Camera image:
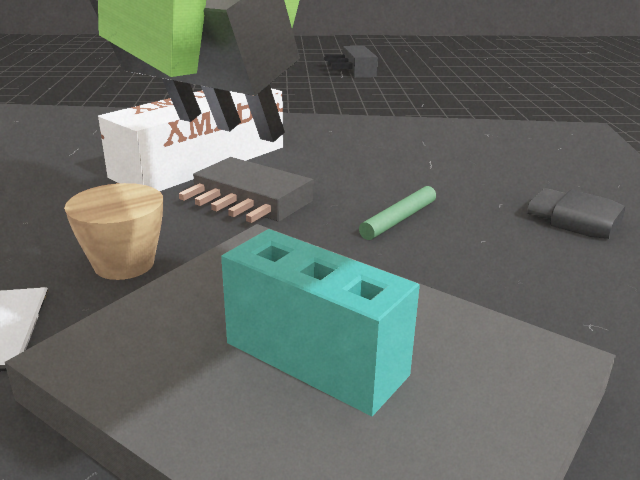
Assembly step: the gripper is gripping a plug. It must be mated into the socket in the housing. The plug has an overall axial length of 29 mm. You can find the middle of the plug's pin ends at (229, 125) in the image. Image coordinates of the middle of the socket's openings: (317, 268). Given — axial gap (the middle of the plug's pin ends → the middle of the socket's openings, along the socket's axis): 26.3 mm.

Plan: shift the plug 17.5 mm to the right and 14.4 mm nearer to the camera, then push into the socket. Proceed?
No. Tilt the plug's back end 14.8° to the right and 13.0° further from the camera, pivoting on its lower end. Then make that move, and guide it straight in.
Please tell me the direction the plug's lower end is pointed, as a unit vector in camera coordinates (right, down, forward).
[0.22, 0.72, 0.65]
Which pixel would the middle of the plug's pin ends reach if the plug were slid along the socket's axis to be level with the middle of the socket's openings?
(235, 237)
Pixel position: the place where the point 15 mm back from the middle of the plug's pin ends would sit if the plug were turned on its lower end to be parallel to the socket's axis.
(225, 51)
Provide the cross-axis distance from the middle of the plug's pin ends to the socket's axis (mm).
22.6 mm
